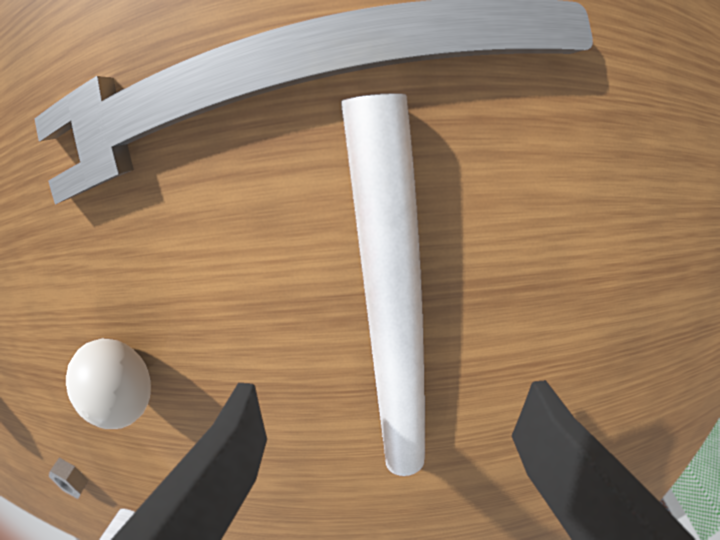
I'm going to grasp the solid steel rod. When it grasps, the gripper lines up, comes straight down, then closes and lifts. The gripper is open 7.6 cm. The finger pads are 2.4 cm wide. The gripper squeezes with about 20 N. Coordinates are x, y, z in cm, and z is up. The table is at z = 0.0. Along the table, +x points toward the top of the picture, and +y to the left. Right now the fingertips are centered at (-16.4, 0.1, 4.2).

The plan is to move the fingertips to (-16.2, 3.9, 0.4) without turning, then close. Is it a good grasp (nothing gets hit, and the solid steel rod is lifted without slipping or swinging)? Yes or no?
No

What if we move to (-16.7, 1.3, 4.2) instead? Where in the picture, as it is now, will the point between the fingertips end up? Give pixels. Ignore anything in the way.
(354, 425)

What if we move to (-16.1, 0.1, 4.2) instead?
(396, 411)
